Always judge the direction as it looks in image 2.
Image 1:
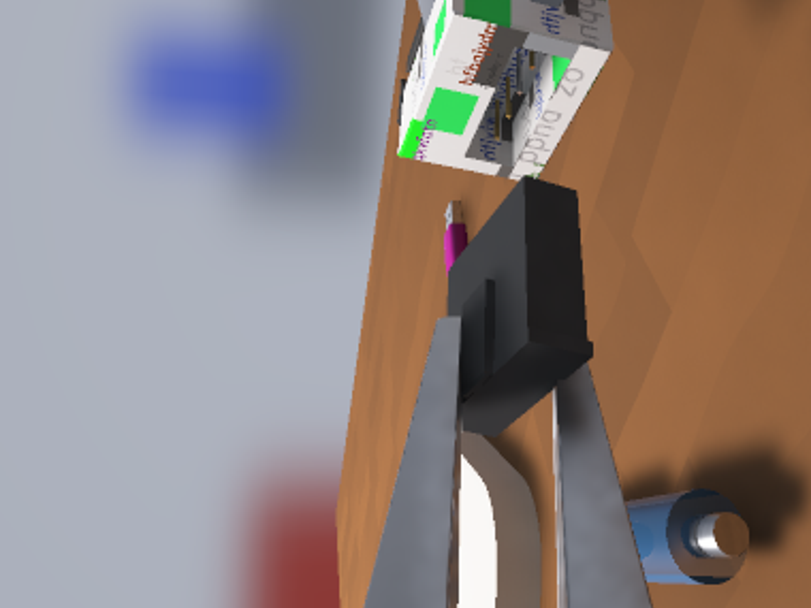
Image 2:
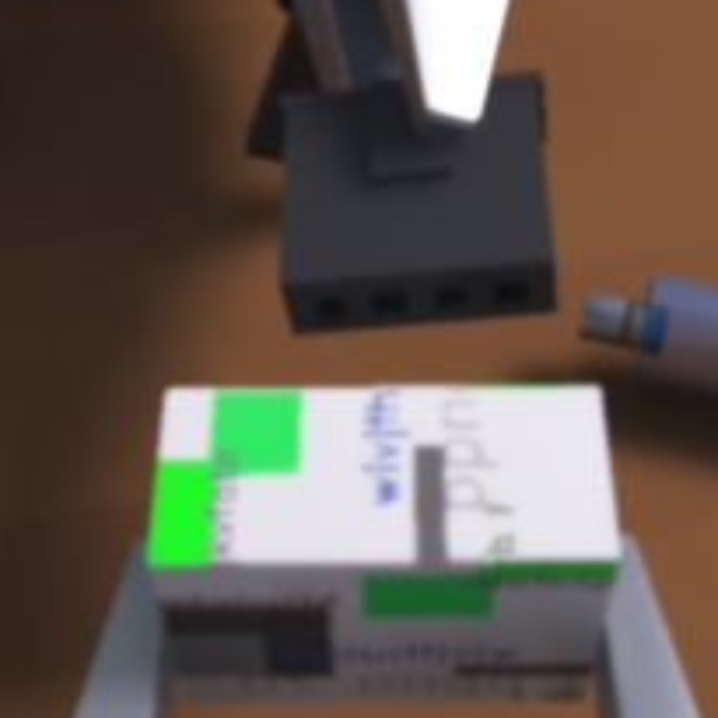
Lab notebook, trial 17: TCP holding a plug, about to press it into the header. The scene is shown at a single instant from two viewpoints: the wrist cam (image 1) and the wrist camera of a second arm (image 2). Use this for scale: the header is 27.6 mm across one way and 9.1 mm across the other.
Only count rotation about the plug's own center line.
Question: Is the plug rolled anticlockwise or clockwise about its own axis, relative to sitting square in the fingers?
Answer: Anticlockwise
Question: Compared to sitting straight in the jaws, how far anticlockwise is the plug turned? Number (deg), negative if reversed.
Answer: +26
